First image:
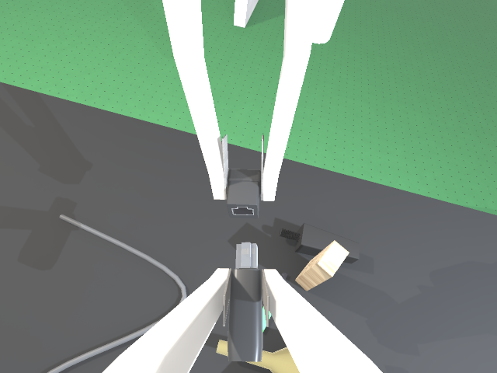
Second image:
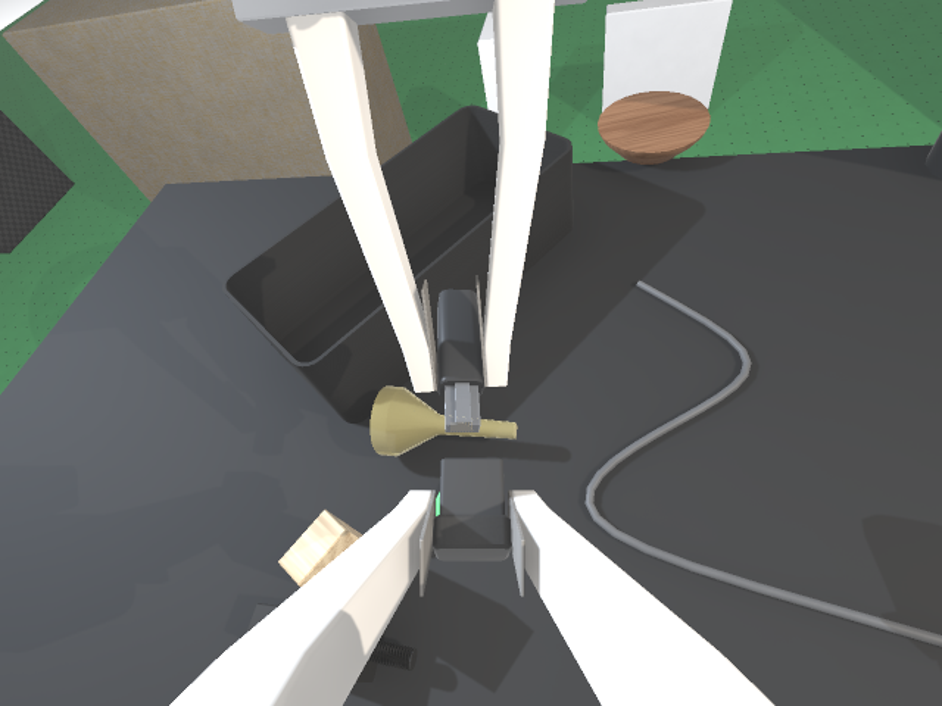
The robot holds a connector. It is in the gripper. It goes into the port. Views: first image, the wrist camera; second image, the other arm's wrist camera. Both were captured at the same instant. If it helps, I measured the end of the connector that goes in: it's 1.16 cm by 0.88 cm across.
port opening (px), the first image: (242,211)
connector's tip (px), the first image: (247,245)
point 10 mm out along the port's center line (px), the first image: (241,227)
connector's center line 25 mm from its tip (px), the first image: (246,290)
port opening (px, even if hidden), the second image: (472,467)
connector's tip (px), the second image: (462,428)
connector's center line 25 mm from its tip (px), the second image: (460,365)
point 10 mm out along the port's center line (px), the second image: (472,436)
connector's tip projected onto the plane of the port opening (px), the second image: (462,478)
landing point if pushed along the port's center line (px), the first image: (249,219)

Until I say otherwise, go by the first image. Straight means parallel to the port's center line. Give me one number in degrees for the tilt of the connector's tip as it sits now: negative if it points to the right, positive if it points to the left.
+3°

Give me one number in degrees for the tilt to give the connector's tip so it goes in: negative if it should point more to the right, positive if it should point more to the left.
-3°

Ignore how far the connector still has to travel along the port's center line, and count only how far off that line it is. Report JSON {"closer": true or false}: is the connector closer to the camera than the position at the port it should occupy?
{"closer": false}

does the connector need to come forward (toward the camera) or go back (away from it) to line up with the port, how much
forward, 9.5 mm
